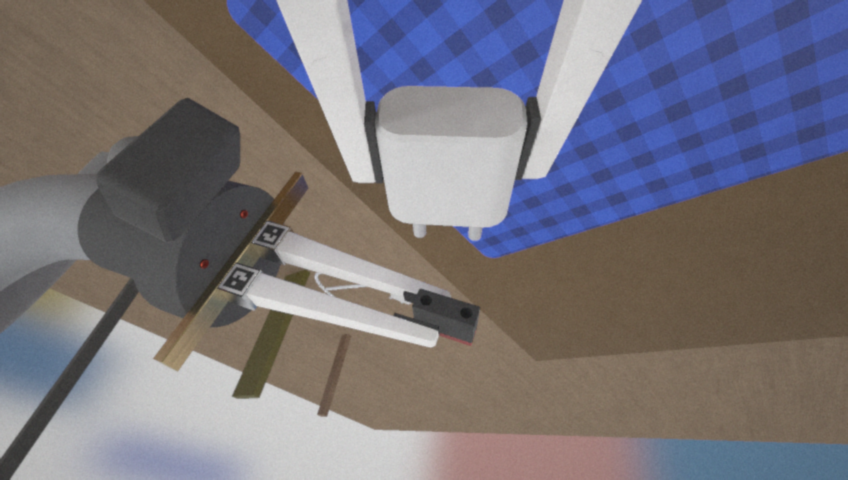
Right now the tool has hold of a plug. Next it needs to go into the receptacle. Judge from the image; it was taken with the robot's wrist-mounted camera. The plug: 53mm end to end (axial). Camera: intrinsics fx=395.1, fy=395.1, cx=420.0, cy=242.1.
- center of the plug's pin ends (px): (447, 234)
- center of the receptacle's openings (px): (445, 306)
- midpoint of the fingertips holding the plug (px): (447, 171)
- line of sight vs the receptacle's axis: 26°
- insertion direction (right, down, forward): [0.05, 0.58, 0.82]
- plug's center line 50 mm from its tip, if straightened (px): (448, 113)
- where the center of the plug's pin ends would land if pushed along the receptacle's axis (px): (446, 301)
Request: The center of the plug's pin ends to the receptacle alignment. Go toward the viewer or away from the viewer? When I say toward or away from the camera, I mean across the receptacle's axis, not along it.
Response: toward
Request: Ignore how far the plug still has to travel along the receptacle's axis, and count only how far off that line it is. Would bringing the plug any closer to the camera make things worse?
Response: No
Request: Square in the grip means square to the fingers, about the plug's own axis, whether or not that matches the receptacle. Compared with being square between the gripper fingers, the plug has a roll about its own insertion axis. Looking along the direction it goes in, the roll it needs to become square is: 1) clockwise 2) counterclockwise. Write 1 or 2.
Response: 2
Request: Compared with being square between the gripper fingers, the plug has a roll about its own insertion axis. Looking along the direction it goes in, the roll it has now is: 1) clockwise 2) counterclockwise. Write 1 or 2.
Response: 1
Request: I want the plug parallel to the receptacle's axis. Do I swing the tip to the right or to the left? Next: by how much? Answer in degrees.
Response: 0°
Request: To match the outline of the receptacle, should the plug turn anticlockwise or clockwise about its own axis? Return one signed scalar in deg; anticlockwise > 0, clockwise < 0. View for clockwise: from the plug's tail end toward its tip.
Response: -15
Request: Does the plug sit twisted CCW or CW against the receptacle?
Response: It sits twisted 15° CCW.
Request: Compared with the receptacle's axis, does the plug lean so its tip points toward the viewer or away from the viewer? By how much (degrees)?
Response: away, 2°
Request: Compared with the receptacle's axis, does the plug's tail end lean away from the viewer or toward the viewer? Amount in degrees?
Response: toward, 2°
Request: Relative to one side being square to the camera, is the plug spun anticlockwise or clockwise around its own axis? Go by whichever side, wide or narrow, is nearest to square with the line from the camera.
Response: clockwise
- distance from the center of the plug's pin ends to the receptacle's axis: 2.6 mm
